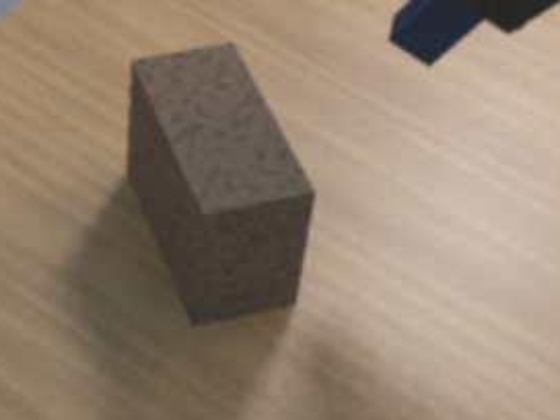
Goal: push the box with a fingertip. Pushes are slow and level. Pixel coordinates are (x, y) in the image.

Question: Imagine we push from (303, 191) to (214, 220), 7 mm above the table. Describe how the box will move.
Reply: It slides along with almost no turn.
